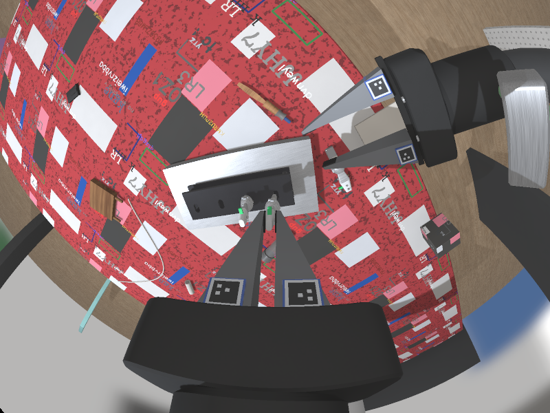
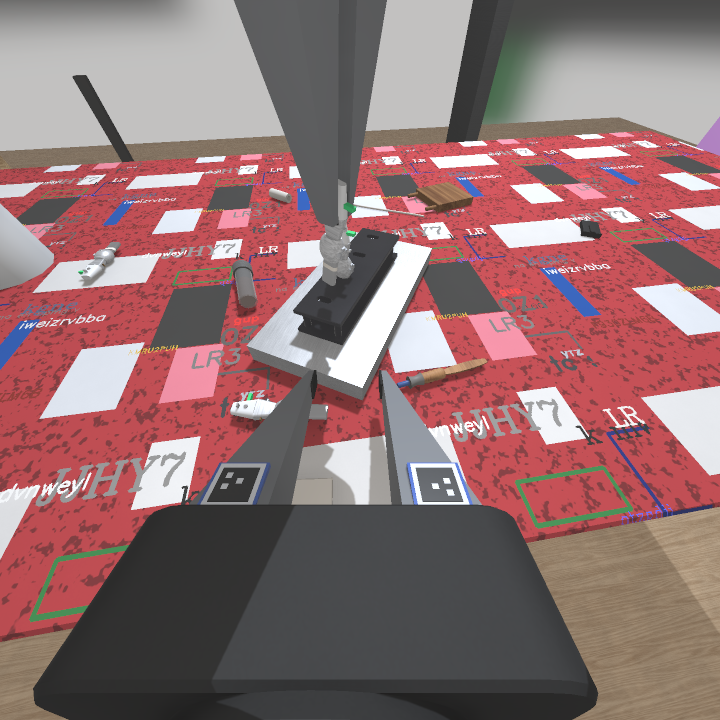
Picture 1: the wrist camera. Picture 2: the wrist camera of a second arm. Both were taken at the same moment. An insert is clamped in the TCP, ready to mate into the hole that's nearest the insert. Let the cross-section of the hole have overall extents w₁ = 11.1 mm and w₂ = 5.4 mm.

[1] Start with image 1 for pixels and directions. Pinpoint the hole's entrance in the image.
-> (276, 195)

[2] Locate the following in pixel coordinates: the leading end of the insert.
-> (274, 198)

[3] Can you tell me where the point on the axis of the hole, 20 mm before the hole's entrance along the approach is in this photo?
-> (275, 205)

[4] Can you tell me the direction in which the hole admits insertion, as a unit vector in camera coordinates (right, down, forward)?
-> [0.00, -0.50, 0.87]

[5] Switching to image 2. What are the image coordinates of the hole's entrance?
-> (324, 299)

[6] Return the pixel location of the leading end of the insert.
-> (328, 281)

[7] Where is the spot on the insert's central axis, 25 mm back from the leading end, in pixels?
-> (332, 247)

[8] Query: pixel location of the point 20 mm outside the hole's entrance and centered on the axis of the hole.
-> (320, 274)

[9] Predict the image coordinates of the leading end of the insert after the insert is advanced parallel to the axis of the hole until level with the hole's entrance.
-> (331, 300)

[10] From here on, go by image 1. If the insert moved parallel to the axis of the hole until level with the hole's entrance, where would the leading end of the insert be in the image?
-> (274, 191)

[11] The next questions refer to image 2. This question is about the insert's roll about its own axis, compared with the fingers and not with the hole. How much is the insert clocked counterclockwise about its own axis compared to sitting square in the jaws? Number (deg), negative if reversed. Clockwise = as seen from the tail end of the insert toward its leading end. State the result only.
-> 0

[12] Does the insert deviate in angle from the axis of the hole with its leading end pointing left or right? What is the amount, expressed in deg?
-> 10 degrees left

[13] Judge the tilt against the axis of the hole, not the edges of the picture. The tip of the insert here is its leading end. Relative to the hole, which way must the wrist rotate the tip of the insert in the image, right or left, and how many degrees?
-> Right, 10 degrees

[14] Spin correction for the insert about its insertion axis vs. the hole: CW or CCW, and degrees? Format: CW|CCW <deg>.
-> CCW 10

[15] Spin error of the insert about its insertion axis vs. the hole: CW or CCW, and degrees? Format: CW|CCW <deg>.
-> CW 10

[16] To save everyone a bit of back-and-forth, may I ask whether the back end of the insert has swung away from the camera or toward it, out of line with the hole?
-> Toward

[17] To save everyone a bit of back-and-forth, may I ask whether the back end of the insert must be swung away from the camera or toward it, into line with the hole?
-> Away

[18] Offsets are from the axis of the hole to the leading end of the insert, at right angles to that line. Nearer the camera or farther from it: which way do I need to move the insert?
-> Farther from it.

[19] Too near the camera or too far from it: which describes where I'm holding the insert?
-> Too near the camera.

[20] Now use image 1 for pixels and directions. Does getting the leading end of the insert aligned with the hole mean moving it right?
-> Yes
